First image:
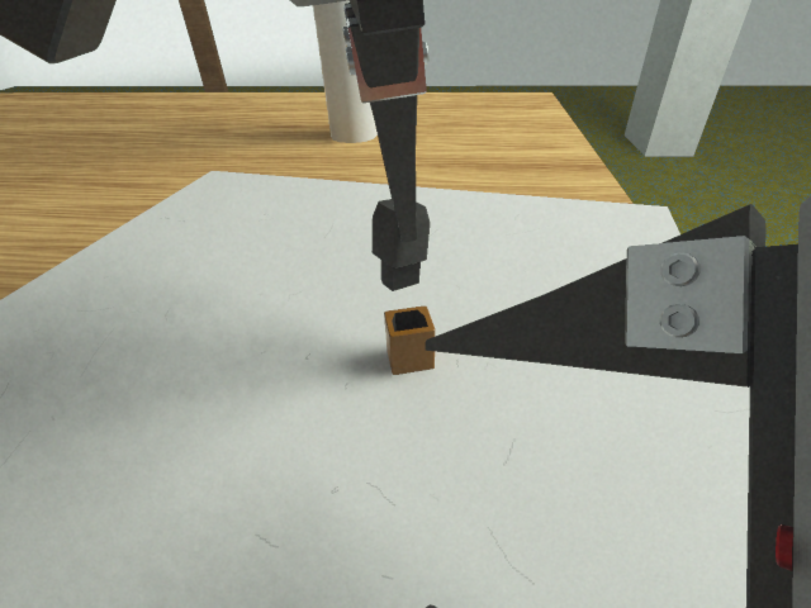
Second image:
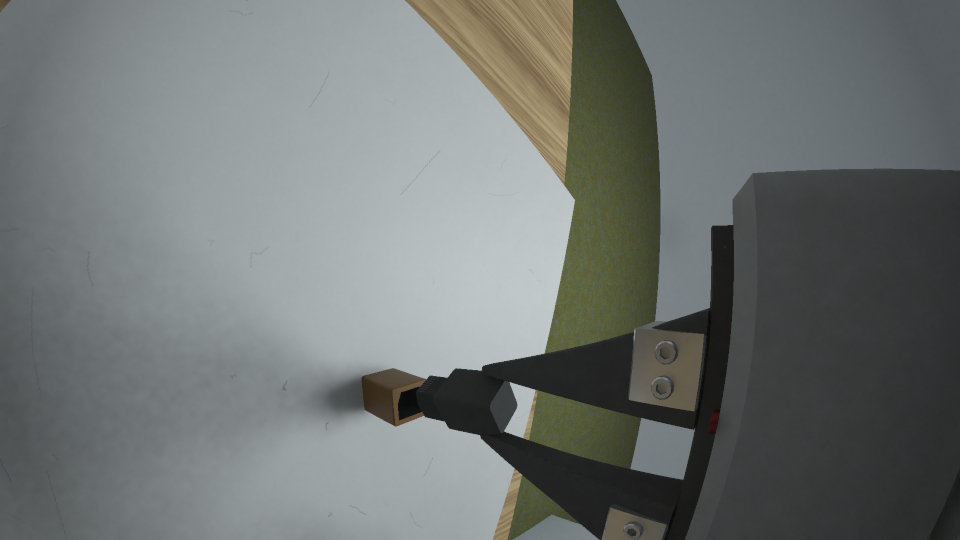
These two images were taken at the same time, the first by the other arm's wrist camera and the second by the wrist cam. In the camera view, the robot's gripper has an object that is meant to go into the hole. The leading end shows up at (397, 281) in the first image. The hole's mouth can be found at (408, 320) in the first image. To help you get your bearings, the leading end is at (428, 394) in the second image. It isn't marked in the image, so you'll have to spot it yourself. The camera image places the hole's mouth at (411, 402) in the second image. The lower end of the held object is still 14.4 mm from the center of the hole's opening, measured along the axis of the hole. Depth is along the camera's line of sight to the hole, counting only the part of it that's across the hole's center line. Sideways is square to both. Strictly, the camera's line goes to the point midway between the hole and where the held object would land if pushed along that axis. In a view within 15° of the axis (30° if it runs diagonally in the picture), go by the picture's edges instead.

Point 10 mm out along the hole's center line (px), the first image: (408, 301)
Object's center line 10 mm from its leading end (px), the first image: (398, 260)
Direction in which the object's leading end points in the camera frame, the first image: [-0.08, 0.84, 0.53]
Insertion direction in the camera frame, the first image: [0.01, 0.78, 0.62]
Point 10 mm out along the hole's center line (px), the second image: (427, 409)
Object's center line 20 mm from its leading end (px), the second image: (471, 401)
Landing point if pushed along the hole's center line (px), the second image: (404, 385)
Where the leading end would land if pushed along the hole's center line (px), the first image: (399, 308)
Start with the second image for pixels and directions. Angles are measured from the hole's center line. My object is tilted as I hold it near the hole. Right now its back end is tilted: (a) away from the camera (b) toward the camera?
a
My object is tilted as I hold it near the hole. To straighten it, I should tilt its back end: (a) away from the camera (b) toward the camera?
b
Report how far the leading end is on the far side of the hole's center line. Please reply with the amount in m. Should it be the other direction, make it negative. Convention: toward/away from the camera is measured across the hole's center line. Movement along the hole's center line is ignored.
-0.0069
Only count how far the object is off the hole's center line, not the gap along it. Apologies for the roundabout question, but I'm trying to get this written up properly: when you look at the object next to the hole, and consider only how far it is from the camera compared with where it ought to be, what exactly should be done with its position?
Move it farther from the camera
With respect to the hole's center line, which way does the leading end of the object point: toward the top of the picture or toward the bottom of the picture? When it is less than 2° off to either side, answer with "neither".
Down
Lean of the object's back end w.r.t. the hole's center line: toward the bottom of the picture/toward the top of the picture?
Up
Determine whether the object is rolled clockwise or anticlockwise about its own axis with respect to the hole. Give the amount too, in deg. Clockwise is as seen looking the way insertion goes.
Anticlockwise, 26°
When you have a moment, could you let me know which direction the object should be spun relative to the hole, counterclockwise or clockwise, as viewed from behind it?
Clockwise
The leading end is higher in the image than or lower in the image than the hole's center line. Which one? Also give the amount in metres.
Higher, 0.0057 m
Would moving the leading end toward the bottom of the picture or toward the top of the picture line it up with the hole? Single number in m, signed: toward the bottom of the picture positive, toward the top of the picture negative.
0.0057
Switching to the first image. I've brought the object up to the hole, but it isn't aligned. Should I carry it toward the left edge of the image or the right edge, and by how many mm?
The right edge, 4.0 mm
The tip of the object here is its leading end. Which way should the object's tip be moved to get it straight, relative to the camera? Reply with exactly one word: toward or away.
away
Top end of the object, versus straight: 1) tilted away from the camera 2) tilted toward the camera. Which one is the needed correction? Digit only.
2
